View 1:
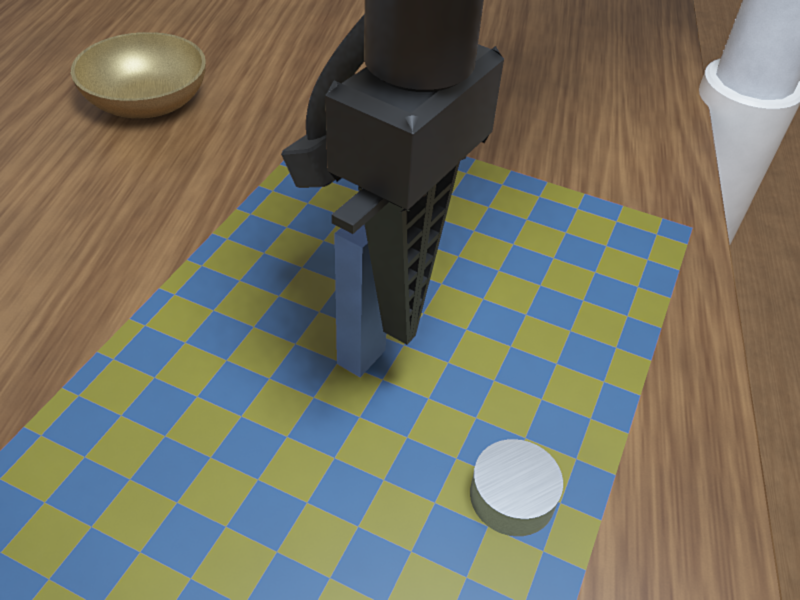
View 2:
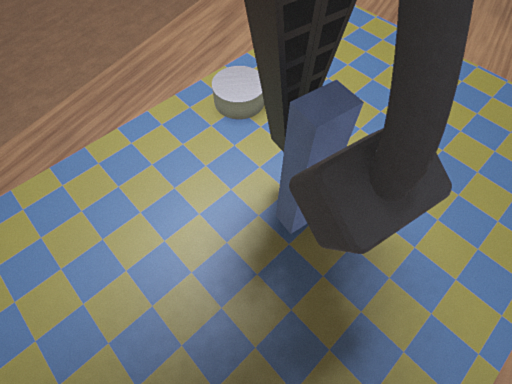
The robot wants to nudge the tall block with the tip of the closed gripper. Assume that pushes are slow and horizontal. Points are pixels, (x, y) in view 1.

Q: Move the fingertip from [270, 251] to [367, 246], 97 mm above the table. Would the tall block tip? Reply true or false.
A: true

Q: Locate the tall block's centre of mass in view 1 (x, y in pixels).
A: [362, 297]
